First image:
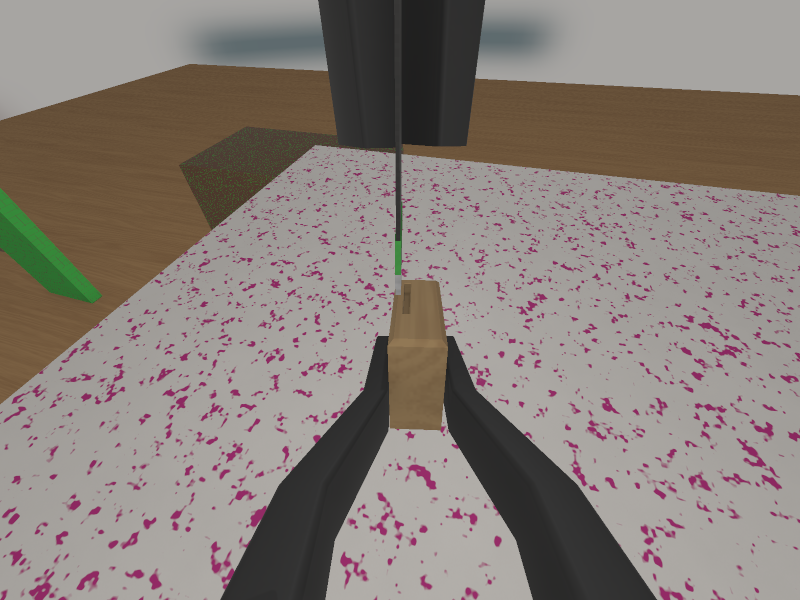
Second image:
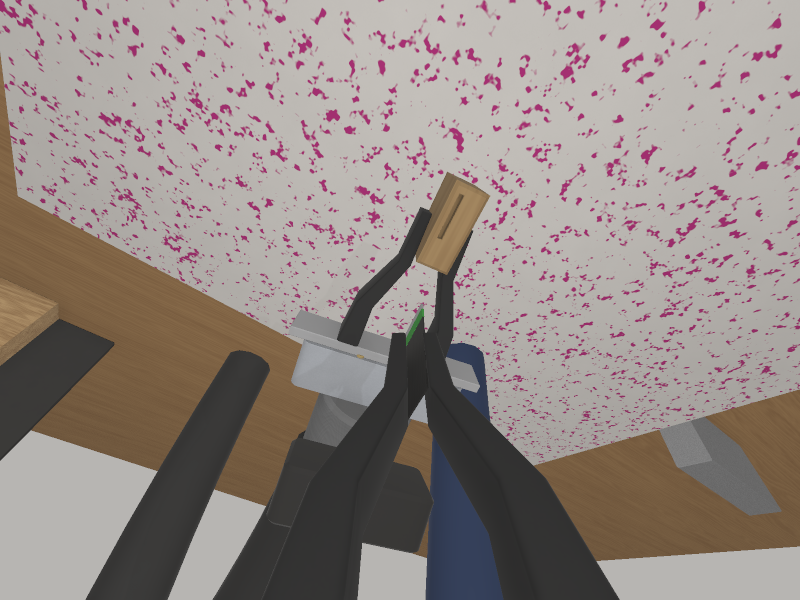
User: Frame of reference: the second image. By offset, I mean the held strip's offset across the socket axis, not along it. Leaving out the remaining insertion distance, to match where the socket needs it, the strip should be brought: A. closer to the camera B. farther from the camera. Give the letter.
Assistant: A
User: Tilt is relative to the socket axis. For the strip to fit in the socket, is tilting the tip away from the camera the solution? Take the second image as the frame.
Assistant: Yes
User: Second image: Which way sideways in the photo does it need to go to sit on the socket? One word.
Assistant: right
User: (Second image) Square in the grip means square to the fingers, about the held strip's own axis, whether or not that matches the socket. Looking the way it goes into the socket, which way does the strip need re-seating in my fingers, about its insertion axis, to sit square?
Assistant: Counterclockwise
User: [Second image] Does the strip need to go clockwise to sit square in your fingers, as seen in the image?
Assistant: No
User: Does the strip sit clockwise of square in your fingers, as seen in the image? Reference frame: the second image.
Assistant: Yes
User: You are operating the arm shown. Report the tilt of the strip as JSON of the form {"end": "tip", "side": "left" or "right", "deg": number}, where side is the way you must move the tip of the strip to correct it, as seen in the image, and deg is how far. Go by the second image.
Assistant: {"end": "tip", "side": "left", "deg": 2}
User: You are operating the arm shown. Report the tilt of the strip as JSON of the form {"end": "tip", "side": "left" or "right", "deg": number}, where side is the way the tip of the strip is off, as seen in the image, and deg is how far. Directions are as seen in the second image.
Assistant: {"end": "tip", "side": "right", "deg": 2}
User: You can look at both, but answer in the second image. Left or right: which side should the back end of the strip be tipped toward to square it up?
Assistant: Right
